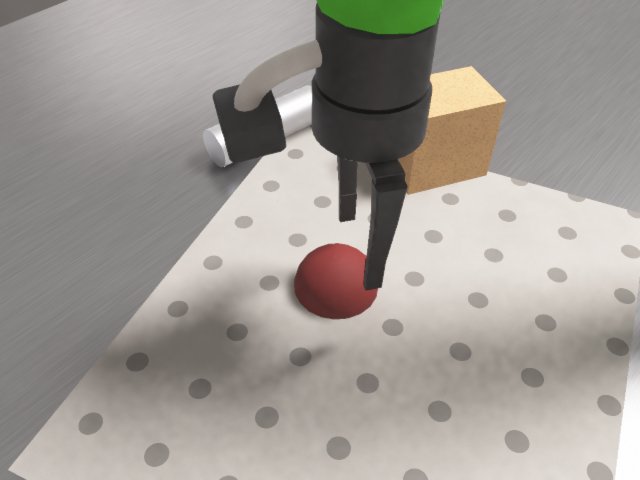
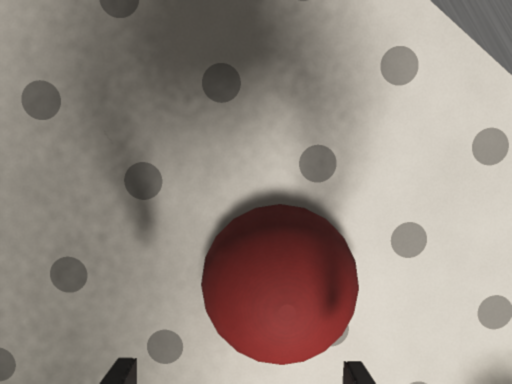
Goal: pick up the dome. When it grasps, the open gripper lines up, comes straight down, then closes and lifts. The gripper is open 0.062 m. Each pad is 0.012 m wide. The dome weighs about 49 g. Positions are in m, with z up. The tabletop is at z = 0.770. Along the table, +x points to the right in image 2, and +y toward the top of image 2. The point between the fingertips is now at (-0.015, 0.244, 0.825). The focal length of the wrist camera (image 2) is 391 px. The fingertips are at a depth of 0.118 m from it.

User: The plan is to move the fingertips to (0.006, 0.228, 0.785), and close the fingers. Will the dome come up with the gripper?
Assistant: No

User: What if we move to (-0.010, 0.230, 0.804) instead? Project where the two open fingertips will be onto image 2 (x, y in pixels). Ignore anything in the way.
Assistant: (170, 379) and (342, 382)
